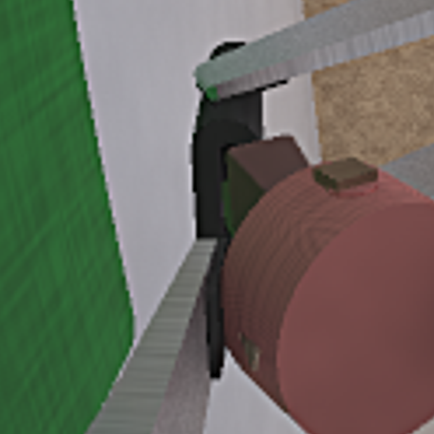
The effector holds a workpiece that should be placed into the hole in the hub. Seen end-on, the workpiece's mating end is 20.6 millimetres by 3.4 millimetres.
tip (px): [227, 203]
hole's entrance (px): [230, 192]
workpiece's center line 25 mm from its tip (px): [288, 252]
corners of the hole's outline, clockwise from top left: [219, 146], [237, 146], [241, 236], [223, 236]
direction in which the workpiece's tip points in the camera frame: [-0.50, -0.17, 0.85]
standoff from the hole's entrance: 16 mm
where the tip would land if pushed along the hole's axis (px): [230, 170]
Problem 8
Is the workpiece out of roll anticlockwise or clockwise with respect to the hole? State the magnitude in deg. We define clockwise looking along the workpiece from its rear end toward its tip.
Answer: 3 deg anticlockwise
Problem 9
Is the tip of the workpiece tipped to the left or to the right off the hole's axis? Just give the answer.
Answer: left
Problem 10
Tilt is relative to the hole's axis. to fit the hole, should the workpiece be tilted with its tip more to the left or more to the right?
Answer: right
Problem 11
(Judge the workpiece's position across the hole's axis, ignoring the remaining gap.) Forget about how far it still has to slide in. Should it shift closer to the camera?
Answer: No
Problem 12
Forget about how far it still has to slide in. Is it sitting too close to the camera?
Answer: Yes
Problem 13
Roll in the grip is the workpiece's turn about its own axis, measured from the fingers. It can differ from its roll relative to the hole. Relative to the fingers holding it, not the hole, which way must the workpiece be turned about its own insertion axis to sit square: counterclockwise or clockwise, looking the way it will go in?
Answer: Clockwise
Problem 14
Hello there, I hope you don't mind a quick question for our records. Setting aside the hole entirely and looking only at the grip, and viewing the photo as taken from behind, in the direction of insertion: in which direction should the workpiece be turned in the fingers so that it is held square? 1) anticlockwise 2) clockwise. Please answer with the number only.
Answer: 2
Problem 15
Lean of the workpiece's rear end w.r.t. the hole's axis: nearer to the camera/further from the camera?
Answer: nearer
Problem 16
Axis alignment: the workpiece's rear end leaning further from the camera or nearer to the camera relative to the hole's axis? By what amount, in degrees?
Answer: 6 deg nearer
